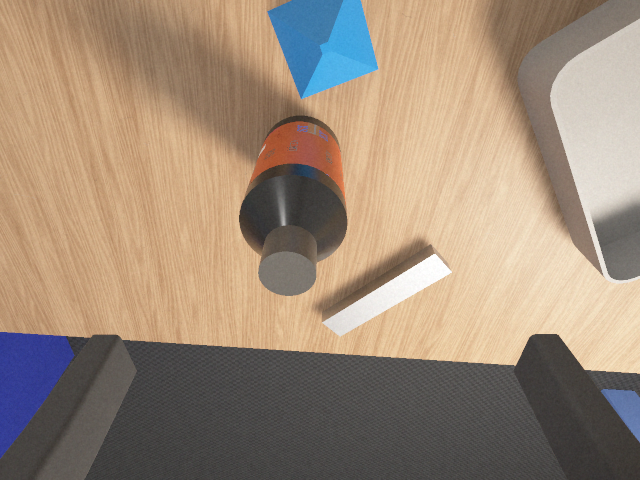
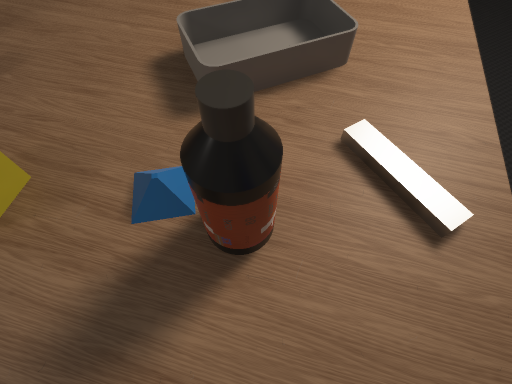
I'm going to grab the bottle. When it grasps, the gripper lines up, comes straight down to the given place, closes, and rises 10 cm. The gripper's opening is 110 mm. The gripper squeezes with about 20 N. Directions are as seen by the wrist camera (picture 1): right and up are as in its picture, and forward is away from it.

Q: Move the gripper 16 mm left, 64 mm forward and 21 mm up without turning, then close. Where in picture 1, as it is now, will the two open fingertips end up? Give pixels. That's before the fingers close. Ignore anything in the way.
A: (167, 264) and (409, 263)

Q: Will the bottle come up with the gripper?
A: No.
